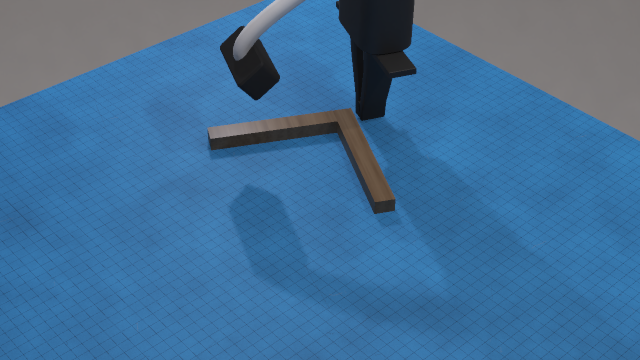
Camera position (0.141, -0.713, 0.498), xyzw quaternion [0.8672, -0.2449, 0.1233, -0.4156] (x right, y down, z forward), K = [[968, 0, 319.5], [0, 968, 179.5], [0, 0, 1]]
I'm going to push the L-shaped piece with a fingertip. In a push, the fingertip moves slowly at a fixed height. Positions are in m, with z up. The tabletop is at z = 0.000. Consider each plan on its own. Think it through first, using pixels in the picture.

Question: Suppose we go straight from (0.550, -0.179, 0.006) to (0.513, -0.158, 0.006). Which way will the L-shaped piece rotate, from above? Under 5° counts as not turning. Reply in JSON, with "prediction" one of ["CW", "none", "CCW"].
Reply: Center of mass: (319, 144)
Path: (391, 142) to (341, 143)
Looking along the push, its line passes 0.002 m right of the center of mass.
That leaves almost no lever to turn it.
Answer: {"prediction": "none"}

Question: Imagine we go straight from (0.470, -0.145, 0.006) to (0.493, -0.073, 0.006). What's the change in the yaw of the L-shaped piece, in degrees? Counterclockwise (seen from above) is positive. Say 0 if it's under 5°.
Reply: Center of mass: (319, 144)
Path: (290, 150) to (272, 102)
Looking along the push, its line passes 0.026 m left of the center of mass.
Pushing on the left turns it clockwise.
Answer: -17

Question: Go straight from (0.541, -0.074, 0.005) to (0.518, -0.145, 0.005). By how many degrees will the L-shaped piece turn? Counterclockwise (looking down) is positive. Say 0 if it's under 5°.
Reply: Center of mass: (319, 144)
Path: (317, 88) to (338, 134)
Looking along the push, its line passes 0.020 m left of the center of mass.
Pushing on the left turns it clockwise.
Answer: -11

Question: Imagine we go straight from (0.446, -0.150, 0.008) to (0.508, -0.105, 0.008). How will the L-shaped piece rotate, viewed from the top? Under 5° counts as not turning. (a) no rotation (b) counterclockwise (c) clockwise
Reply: Center of mass: (319, 144)
Path: (268, 160) to (303, 112)
Looking along the push, its line passes 0.031 m left of the center of mass.
Pushing on the left turns it clockwise.
Answer: c
